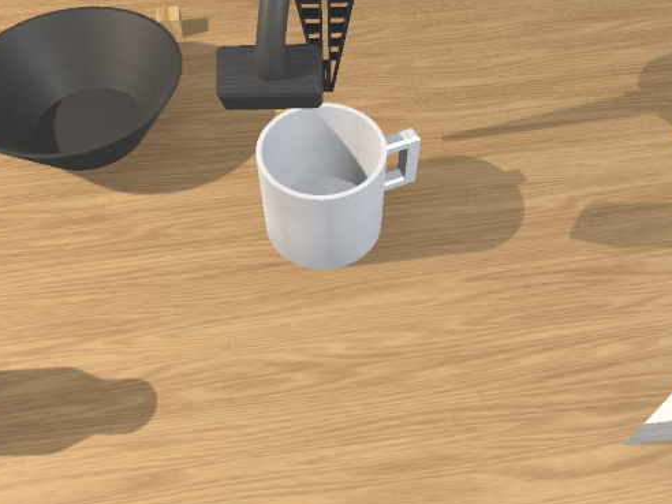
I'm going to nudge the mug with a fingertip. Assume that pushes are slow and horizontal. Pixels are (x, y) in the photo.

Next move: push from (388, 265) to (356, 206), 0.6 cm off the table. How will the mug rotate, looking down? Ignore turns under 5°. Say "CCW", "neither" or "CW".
CCW
